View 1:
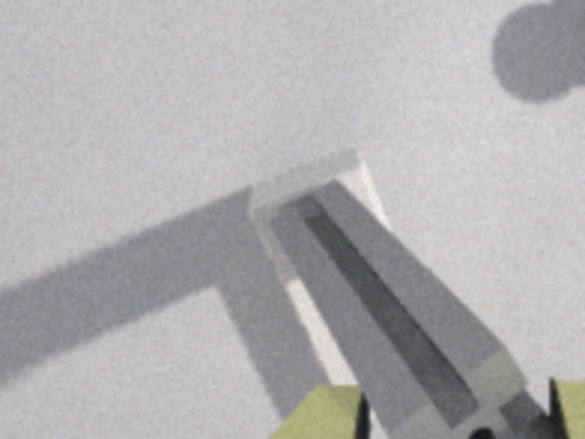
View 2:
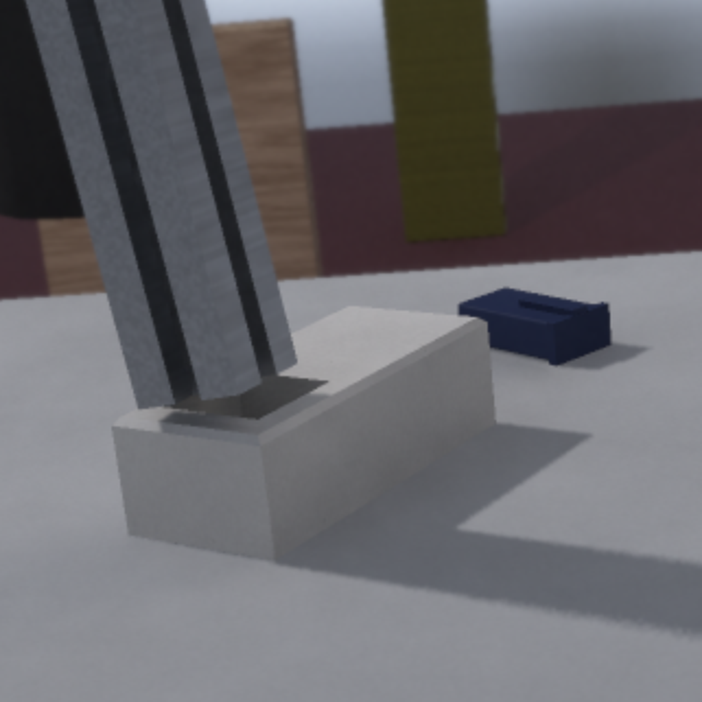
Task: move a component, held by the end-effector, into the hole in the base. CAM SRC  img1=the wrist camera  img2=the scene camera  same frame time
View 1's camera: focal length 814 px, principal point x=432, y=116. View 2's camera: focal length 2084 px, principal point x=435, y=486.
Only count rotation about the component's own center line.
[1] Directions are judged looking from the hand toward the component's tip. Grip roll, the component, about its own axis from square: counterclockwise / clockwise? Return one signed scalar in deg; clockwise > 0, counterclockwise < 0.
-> -28
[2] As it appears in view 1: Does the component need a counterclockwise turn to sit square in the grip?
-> No
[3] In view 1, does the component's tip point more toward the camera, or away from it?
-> Away
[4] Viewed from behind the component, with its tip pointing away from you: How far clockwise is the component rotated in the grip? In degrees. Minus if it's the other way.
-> -28
